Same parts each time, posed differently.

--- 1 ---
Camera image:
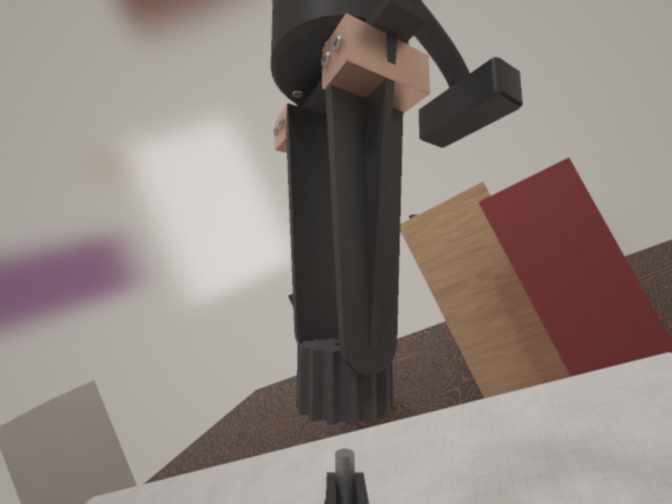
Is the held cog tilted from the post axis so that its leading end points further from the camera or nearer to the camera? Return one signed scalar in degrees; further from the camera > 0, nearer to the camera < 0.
0.0
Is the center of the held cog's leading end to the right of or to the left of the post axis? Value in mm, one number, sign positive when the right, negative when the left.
0.0
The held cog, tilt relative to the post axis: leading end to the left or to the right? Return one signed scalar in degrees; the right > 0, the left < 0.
0.0
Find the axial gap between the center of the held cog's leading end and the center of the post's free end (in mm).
17.1

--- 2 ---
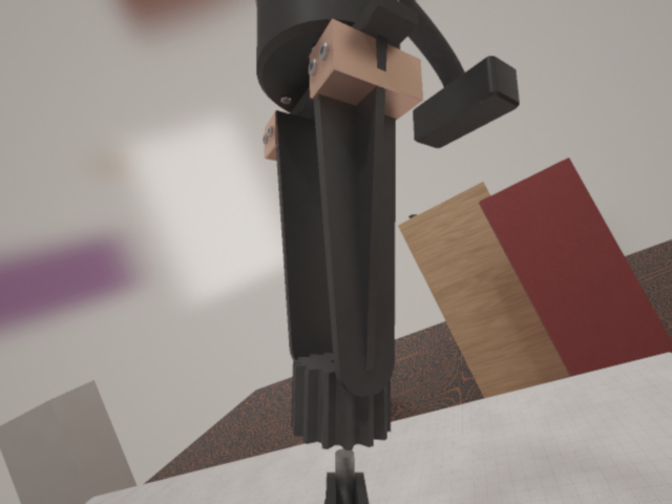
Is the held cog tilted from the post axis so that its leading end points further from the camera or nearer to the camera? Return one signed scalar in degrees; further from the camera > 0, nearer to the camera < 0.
0.4
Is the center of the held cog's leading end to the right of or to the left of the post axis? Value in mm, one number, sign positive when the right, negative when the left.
-1.5
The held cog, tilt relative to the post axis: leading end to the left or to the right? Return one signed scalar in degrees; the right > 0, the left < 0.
-0.7
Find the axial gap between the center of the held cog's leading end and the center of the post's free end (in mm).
10.9
